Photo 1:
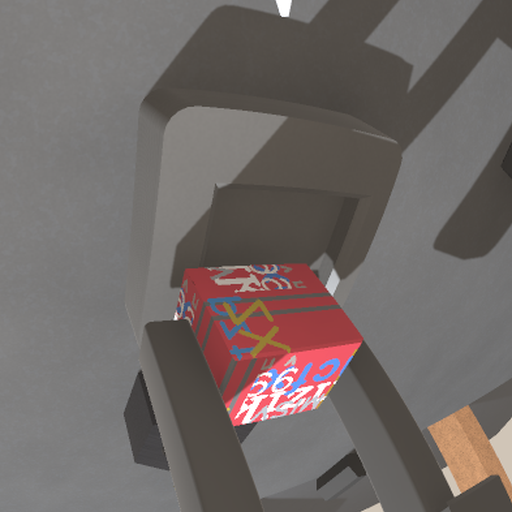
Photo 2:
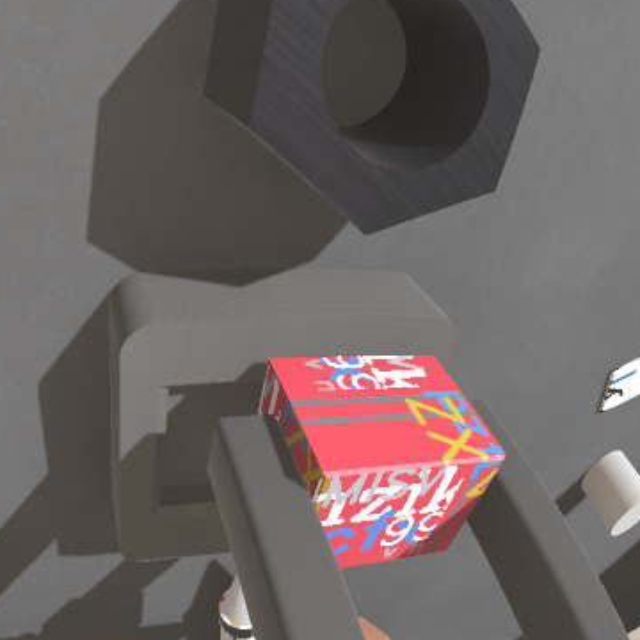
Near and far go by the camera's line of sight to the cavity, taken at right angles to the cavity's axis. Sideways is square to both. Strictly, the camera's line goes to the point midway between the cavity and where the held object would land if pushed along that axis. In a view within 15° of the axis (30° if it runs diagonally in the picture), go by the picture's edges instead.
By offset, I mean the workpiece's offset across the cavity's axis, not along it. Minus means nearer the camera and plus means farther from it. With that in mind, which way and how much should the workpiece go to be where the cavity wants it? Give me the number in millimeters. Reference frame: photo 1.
-1 mm
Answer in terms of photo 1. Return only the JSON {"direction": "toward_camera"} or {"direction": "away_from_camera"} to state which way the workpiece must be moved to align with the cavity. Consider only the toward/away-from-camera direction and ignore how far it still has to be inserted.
{"direction": "toward_camera"}
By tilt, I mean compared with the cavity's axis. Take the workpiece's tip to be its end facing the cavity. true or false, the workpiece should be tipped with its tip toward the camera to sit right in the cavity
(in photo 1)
false
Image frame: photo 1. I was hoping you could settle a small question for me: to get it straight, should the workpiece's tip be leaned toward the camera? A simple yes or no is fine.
No
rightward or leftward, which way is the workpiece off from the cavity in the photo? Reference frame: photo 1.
leftward
